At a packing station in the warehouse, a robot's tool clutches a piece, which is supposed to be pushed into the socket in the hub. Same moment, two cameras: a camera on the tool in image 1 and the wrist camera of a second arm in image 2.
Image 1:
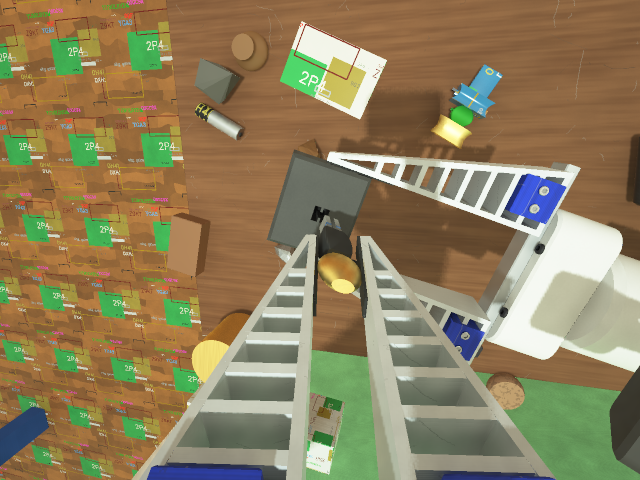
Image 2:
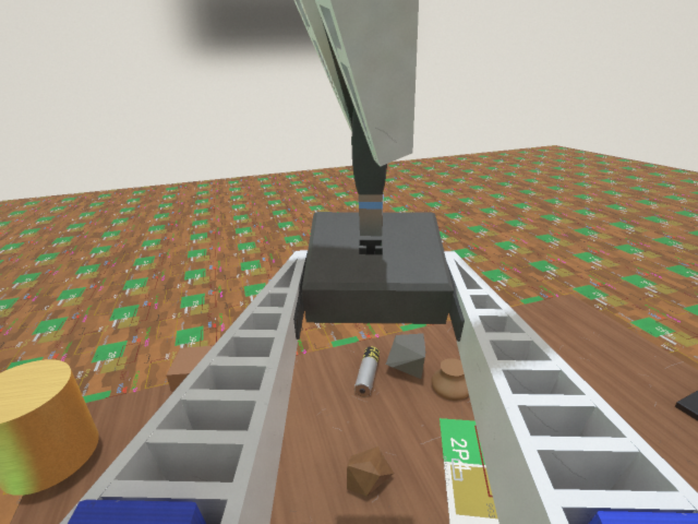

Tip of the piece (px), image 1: (328, 223)
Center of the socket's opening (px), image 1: (320, 215)
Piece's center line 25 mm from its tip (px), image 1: (333, 245)
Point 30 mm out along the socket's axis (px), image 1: (323, 236)
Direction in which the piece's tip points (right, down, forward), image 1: [-0.05, -0.37, 0.93]
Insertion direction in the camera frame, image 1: [-0.04, -0.33, 0.94]
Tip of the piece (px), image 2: (371, 229)
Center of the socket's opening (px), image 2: (370, 246)
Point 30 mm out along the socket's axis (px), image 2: (373, 157)
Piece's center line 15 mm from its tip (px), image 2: (371, 184)
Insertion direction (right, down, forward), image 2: [0.01, 0.74, 0.67]
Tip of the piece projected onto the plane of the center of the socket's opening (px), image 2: (370, 254)
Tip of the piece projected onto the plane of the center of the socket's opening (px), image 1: (327, 217)
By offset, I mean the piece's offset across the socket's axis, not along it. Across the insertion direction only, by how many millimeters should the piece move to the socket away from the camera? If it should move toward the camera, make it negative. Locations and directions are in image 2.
+3.4 mm
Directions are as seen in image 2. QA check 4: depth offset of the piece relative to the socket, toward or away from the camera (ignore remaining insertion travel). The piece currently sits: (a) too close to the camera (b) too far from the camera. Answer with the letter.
a
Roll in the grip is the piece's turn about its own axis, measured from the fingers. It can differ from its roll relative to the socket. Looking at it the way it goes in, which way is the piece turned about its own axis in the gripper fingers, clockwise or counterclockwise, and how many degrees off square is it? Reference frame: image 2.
22° clockwise
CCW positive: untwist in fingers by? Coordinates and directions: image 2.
+22°
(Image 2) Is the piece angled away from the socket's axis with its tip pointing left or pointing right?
Right
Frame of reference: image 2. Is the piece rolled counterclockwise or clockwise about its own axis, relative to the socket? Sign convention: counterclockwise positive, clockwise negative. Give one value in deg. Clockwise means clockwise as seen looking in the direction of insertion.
-4
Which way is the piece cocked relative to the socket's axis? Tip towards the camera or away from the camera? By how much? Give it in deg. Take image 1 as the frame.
Towards, 2°
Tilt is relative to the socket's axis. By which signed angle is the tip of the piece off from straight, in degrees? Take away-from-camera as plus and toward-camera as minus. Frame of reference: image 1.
-2°
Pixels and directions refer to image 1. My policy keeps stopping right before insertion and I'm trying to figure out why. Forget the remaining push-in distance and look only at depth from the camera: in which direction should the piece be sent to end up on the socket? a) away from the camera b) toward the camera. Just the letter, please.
b
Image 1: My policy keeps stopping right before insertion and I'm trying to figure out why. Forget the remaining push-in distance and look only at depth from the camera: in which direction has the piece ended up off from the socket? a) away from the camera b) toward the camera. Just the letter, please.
a
